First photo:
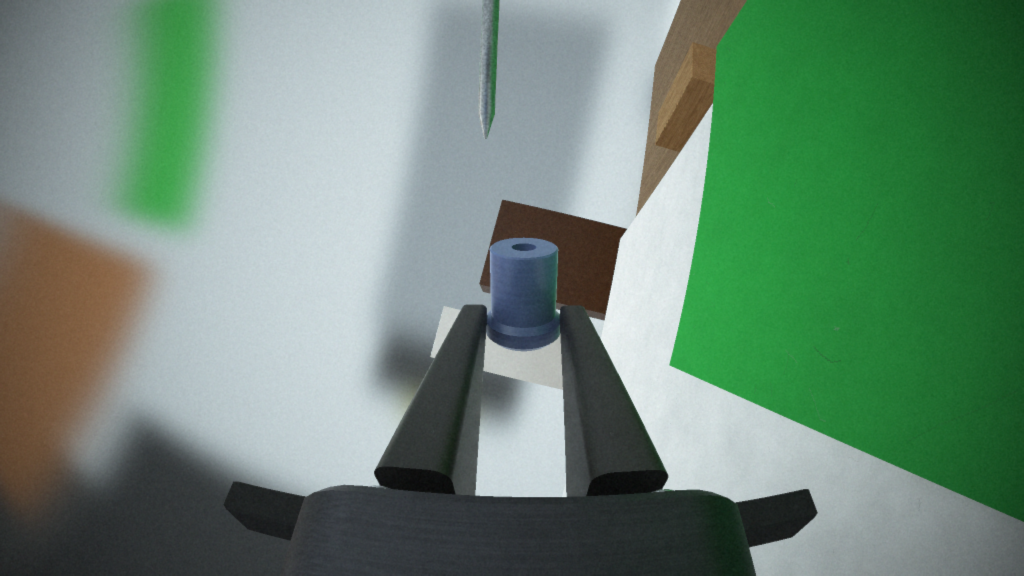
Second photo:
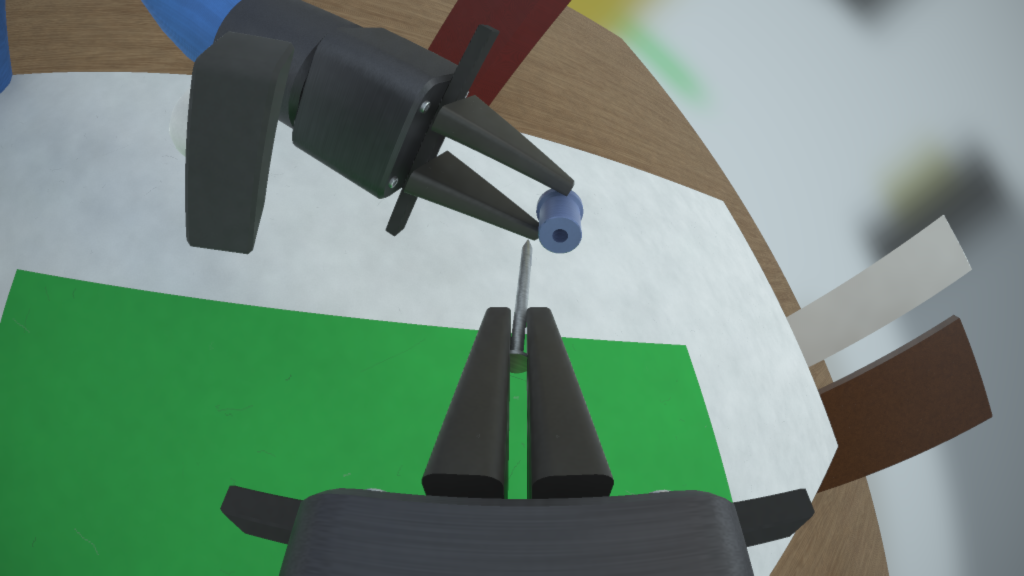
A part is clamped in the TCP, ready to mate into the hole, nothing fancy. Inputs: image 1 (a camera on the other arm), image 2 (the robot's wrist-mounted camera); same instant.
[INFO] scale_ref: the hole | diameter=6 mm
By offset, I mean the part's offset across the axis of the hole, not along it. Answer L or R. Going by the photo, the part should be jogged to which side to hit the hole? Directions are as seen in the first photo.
R

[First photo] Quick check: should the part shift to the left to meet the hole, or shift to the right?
It should shift to the right.

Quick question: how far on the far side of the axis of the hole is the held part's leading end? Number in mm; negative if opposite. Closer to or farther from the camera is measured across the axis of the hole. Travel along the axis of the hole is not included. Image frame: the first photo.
-15.7

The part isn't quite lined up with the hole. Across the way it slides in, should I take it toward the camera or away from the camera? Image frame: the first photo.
away

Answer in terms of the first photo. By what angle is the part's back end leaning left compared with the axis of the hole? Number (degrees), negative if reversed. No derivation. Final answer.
-2
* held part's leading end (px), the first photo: (485, 139)
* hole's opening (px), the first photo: (524, 247)
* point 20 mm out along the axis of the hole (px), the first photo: (524, 163)
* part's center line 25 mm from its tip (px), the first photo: (490, 10)
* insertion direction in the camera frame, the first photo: [0.00, 0.92, 0.40]
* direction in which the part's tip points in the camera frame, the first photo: [-0.04, 0.93, 0.38]
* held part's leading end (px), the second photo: (528, 239)
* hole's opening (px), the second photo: (560, 235)
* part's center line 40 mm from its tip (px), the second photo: (518, 337)
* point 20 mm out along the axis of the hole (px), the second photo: (560, 266)
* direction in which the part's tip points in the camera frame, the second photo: [0.09, -0.65, 0.75]
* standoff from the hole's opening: 26.6 mm
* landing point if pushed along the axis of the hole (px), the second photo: (532, 201)
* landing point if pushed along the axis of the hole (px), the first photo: (488, 270)
